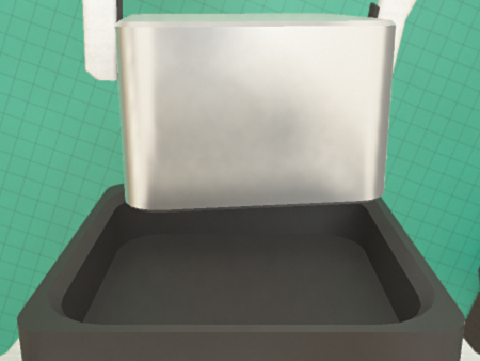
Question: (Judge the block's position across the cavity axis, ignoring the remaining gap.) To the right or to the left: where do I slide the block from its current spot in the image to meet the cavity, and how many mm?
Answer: To the left, 0.7 mm

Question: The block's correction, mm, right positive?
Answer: -0.7 mm

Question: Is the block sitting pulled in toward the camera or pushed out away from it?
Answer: Pushed out away from the camera, 26.5 mm.
